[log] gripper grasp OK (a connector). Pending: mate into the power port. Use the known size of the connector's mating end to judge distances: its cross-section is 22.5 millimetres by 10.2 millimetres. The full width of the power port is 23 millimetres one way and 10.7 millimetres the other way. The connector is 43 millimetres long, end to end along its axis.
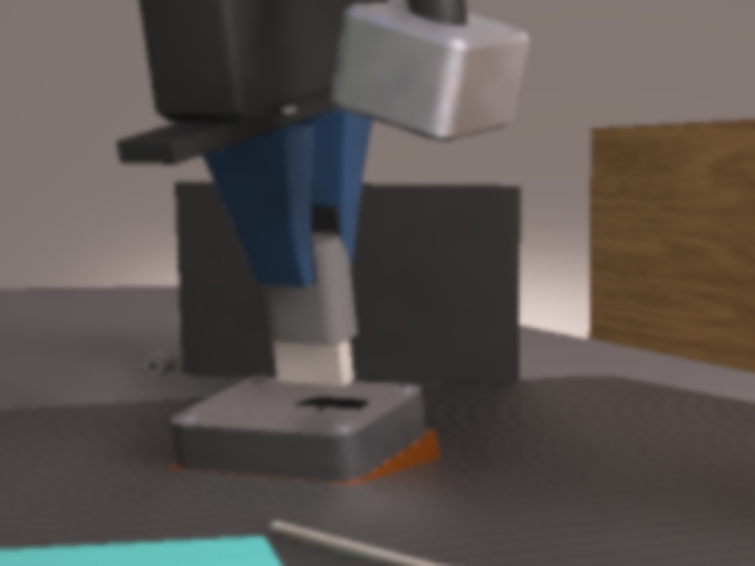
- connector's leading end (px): (319,379)
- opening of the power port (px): (334,402)
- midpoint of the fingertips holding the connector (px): (305,275)
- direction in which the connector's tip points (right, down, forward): [0.05, 0.92, 0.39]
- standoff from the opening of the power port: 7.2 mm
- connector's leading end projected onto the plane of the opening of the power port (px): (321,401)

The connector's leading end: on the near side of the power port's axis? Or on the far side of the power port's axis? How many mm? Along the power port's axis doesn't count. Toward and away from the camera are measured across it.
Unclear from this view: somewhere between 6.0 mm to the near side and 7.0 mm to the far side. A closer look or another angle would help.

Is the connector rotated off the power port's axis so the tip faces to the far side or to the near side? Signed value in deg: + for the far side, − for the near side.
2

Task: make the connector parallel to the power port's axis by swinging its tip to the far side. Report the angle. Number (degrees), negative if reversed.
-2
